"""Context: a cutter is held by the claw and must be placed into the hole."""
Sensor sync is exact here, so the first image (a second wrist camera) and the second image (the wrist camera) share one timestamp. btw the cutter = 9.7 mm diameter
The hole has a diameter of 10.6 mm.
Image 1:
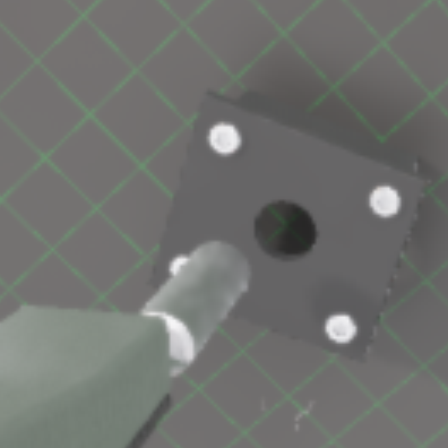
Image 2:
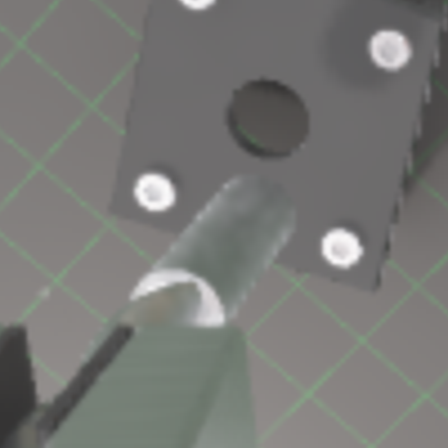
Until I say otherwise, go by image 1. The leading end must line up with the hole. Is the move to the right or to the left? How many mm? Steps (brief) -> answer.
Leading end at (221, 268), hole at (285, 231)
Gap along the axis ≈ 15.7 mm
Pushed straight in, it lands at (245, 239)
Its miss has a component of 40.5 px to the left
Scale that way ≈ 5.89 px/mm
Offset = 40.5 / 5.89 = 6.9 mm
So: Right, 6.9 mm
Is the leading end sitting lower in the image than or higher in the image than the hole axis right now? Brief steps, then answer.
Leading end at (221, 268), hole at (285, 231)
Gap along the axis ≈ 15.7 mm
Pushed straight in, it lands at (245, 239)
Its miss has a component of 8.0 px toward the bottom of the picture
Scale that way ≈ 5.7 px/mm
Offset = 8.0 / 5.7 = 1.4 mm
So: Lower
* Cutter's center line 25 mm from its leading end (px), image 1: (176, 324)
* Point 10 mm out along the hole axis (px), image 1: (271, 249)
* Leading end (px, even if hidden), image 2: (257, 210)
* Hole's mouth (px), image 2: (267, 120)
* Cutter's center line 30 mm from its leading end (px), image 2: (186, 301)
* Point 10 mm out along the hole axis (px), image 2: (247, 143)
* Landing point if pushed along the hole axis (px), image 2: (288, 170)
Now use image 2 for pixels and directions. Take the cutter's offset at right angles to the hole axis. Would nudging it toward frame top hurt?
No
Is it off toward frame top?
No
